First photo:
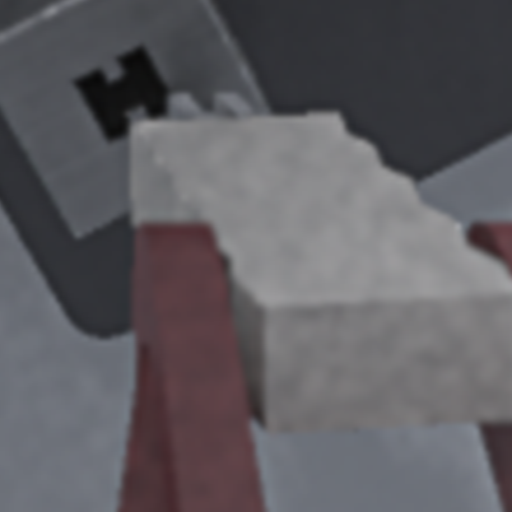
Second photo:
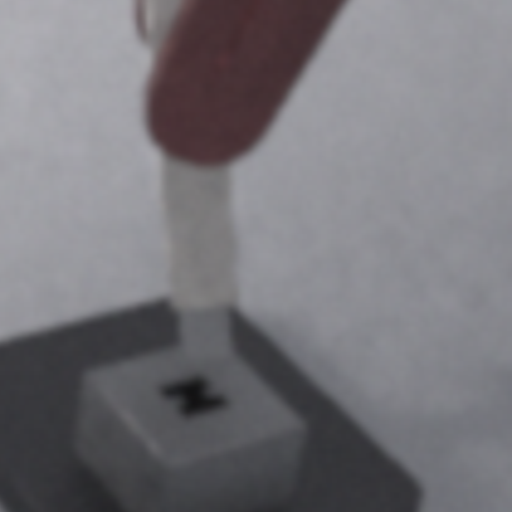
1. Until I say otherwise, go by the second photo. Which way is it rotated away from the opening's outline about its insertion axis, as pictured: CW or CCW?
CW
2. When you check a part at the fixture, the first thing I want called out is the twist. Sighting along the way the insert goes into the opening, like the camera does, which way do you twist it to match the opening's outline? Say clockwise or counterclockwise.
counterclockwise
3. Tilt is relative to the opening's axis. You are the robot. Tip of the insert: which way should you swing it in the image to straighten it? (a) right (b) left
b
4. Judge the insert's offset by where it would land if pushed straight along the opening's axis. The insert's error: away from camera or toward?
Away from the camera.
